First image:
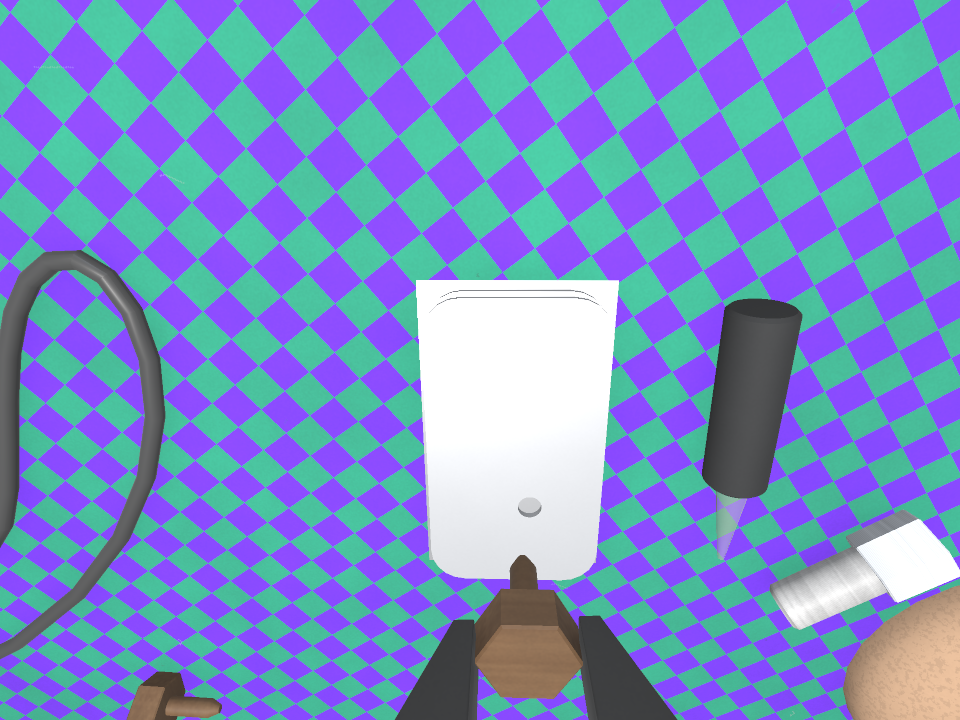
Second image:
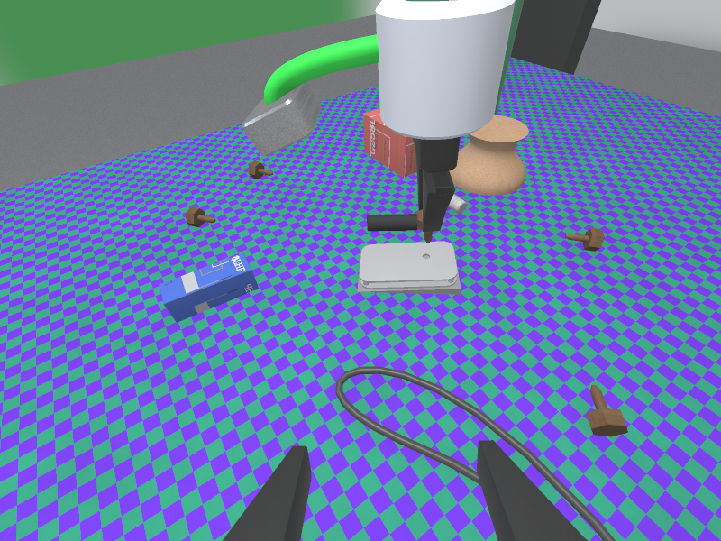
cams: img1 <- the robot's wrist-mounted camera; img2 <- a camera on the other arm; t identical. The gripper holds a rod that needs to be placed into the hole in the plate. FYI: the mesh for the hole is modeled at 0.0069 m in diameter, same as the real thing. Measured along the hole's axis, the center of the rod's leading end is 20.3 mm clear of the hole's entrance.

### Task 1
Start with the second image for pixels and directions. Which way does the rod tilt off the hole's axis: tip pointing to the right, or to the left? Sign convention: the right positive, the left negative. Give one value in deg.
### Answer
0.0

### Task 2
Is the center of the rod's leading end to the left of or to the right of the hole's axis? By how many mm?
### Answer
Right, 1.6 mm

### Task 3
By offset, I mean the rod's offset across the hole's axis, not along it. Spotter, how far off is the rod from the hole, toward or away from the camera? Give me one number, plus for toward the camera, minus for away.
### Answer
+2.8 mm

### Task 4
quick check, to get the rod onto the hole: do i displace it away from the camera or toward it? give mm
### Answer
away from the camera, 2.8 mm
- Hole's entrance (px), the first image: (529, 507)
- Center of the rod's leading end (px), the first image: (522, 559)
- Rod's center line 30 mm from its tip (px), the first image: (528, 664)
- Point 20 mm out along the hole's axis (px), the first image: (533, 554)
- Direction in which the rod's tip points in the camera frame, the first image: [0.04, -0.33, 0.94]
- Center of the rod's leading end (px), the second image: (428, 242)
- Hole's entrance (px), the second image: (426, 256)
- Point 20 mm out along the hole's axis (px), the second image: (426, 240)
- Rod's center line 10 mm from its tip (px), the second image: (428, 233)
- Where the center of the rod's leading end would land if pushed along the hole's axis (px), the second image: (427, 258)
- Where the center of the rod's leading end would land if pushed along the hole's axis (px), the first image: (519, 511)

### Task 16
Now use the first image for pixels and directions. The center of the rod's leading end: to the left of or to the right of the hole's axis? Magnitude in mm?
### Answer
Left, 3.0 mm
